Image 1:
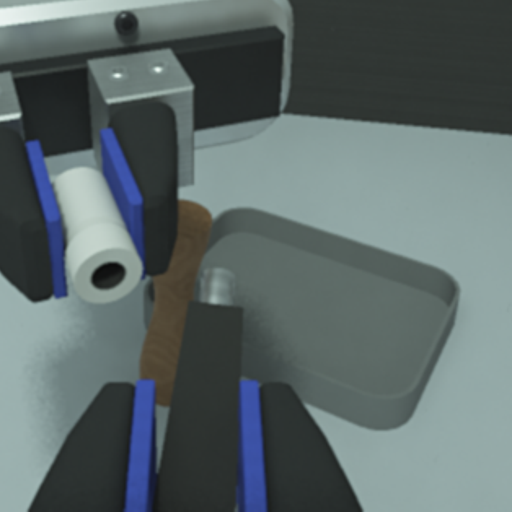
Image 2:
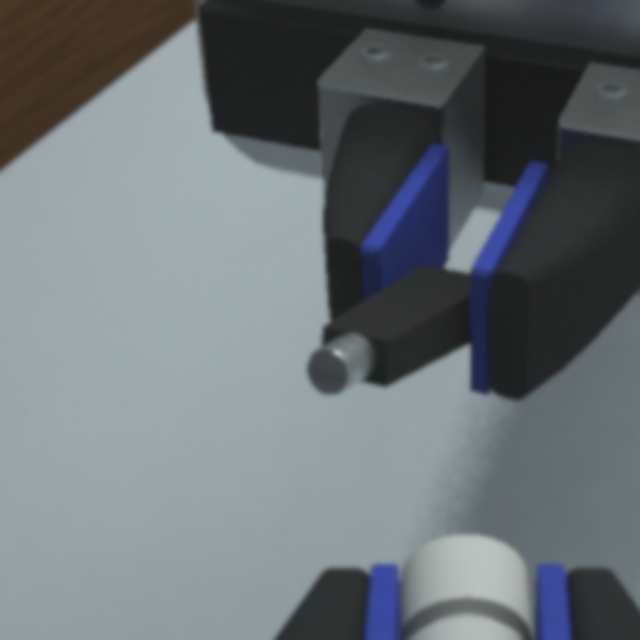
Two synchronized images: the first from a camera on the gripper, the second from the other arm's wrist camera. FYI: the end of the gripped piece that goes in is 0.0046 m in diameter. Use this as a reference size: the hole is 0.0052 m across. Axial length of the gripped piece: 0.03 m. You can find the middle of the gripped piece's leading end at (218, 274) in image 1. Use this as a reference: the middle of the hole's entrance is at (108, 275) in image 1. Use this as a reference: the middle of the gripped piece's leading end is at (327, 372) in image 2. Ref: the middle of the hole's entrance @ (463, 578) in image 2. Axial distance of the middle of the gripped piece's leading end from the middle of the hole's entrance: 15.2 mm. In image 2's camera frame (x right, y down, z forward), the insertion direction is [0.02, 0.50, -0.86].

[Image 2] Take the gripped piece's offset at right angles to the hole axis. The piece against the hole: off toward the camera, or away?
toward the camera
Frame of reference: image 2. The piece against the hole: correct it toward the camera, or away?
away
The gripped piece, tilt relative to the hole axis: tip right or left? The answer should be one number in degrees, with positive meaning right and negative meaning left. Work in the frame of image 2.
-26
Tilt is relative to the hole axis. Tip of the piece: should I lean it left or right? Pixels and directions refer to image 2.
Right.
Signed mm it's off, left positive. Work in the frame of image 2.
13 mm
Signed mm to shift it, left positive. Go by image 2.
-13 mm
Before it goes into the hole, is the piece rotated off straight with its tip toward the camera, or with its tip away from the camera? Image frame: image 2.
It's rotated with its tip toward the camera.
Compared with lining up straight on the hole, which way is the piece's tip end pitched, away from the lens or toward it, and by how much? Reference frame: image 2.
Toward the lens, 24°
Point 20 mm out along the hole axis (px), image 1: (144, 374)
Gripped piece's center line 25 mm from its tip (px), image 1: (197, 470)
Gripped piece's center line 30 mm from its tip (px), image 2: (457, 297)
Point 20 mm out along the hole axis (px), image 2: (459, 410)
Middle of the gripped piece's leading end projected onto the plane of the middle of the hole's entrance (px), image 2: (313, 501)
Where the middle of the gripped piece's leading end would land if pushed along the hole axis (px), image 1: (183, 209)
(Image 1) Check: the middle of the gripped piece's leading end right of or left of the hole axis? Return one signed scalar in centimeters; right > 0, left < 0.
+1.5
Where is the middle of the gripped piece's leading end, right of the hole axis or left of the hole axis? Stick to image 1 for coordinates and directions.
Right
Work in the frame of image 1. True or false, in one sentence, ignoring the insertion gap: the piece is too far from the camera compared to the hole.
False, it is not too far from the camera.
